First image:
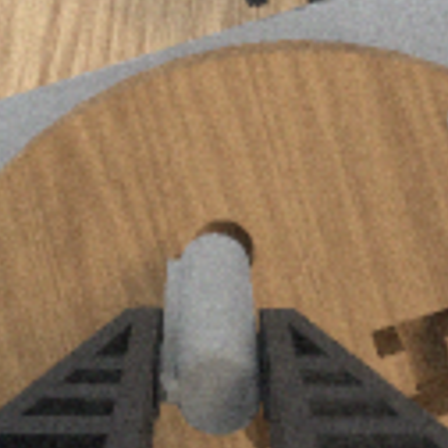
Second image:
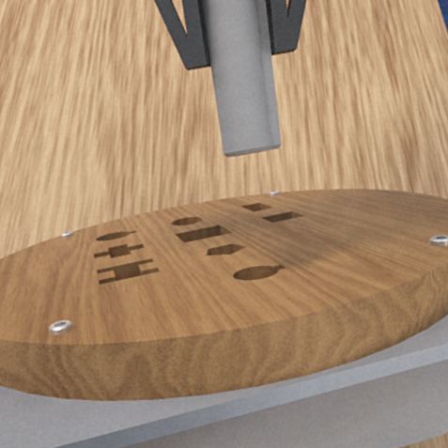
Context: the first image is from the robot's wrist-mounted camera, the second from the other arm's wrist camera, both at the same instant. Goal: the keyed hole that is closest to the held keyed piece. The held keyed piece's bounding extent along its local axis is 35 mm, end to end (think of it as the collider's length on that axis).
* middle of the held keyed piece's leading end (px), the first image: [214, 266]
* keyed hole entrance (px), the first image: [222, 252]
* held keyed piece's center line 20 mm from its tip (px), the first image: [216, 331]
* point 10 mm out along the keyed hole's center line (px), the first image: [223, 272]
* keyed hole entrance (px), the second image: [255, 272]
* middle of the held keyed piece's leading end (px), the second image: [248, 153]
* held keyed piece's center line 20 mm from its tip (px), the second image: [236, 64]
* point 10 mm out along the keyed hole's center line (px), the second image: [251, 238]
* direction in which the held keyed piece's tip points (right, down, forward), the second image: [0.16, 0.94, 0.29]
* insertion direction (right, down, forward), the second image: [0.15, 0.91, 0.39]
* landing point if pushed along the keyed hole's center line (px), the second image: [263, 282]
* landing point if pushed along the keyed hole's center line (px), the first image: [213, 202]
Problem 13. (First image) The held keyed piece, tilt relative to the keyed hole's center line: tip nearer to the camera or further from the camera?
nearer
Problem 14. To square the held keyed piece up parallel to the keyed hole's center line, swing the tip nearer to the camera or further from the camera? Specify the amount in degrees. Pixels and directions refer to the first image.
further, 6°
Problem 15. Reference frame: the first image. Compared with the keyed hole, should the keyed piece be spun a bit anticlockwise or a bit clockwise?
anticlockwise
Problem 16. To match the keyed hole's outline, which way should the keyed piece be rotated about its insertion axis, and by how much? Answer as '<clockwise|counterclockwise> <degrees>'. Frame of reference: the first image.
counterclockwise 17
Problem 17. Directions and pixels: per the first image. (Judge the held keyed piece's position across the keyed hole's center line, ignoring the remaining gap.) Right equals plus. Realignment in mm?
1.6 mm
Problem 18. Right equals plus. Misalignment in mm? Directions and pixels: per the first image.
-1.6 mm
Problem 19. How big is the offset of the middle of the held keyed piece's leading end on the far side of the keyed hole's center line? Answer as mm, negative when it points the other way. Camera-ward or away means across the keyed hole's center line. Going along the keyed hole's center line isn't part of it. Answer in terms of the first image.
-10.1
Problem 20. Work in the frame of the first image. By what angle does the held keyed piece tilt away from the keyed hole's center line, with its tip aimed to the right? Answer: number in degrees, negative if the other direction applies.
-1
